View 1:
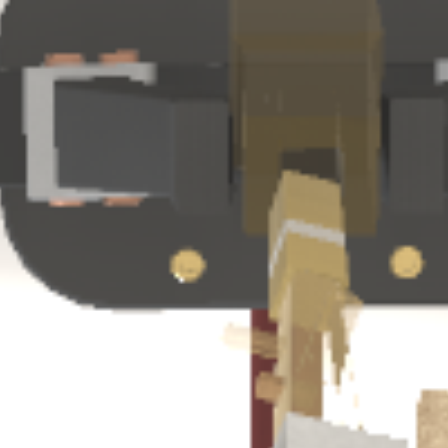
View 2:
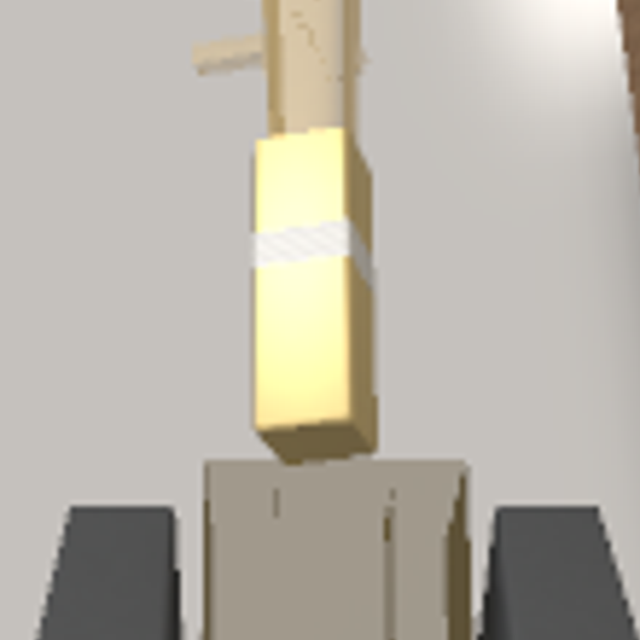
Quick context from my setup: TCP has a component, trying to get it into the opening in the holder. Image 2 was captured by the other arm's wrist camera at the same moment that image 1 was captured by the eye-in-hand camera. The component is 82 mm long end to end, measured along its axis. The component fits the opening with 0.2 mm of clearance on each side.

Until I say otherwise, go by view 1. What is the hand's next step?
Roll the component 17.4° anticlockwise, as seen from its rear end. Shift the component 0.9 mm to the right and 0.8 mm nearer to the camera. Then slide it straight in.
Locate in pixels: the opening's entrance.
[311, 176]
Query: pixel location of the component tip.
[303, 199]
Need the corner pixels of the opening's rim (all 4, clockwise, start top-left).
[280, 149], [342, 149], [341, 203], [280, 203]
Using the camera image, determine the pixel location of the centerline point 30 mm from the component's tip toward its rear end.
[313, 384]
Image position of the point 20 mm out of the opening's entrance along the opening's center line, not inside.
[318, 285]
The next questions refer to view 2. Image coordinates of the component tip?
[316, 443]
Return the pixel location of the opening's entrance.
[332, 504]
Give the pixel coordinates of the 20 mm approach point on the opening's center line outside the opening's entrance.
[327, 179]
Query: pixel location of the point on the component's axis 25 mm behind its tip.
[312, 54]
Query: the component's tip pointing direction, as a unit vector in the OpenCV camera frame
[0.00, 0.93, -0.38]
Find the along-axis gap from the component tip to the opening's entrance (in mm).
3.2 mm
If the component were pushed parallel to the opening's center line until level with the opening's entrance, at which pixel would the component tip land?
[317, 499]
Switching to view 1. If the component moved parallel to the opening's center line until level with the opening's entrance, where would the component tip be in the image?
[302, 184]
